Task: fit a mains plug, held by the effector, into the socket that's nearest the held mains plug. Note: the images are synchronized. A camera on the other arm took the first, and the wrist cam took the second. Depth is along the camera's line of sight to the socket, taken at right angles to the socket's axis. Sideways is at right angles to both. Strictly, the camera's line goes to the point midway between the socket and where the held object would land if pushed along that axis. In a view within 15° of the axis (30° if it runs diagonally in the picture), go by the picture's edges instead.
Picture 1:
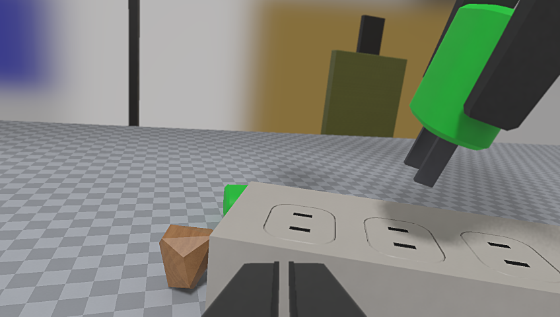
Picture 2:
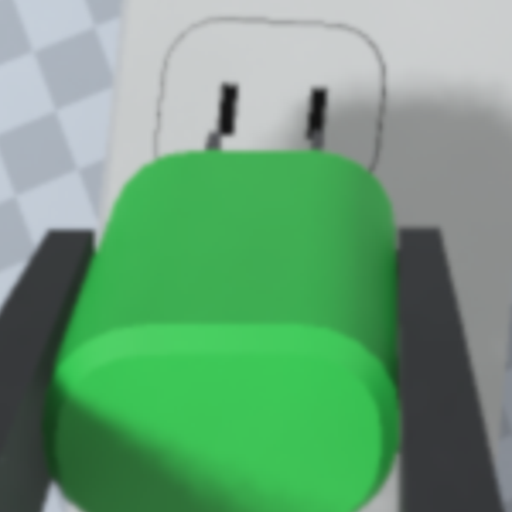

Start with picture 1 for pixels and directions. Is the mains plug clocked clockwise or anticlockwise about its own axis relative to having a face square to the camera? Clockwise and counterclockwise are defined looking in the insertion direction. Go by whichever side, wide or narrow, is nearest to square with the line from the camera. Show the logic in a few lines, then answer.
Across its tip, its midline runs from [408, 171] to [425, 177]
Square to the camera, that would run from [408, 170] to [425, 179]
So it's rolled about 26° anticlockwise
=> Anticlockwise
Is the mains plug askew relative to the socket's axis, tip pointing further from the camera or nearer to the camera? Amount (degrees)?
5° further
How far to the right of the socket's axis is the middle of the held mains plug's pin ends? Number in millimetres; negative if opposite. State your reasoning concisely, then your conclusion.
Tip at [416, 174], socket at [401, 237]
Gap along the axis ≈ 24.8 mm
Pushed straight in, it lands at [402, 242]
Its miss has a component of 2.6 px to the right
Scale that way ≈ 3.01 px/mm
Offset = 2.6 / 3.01 = 0.9 mm
=> +0.9
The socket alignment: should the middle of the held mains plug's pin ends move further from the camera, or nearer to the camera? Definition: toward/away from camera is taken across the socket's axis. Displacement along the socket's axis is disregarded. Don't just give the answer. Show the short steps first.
Picture 1: tip at [416, 174], socket at [401, 237]
Picture 2: tip at [266, 153], socket at [272, 111]
Let g be the gap along the axis, d the offset away from picture 1's camera, and s the offset to the right in picture 1
s ≈ 0.9 mm
In picture 1 it looks 21.3 mm out along the axis: 0.92 g + 0.4 d = 21.3
In picture 2 it looks -3.0 mm across the axis (right is positive): 0.67 d - 0.74 s = -3.0
Solving: g = 24.7 mm, d = -3.5 mm
=> Further
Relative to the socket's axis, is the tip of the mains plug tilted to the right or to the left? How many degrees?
16° left
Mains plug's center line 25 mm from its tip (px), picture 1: [456, 106]
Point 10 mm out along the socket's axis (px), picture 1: [406, 211]
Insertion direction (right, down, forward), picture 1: [-0.11, 0.97, 0.24]
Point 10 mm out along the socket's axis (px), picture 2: [281, 128]
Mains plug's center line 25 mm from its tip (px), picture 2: [248, 267]
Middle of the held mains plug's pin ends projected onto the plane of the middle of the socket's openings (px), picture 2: [247, 109]
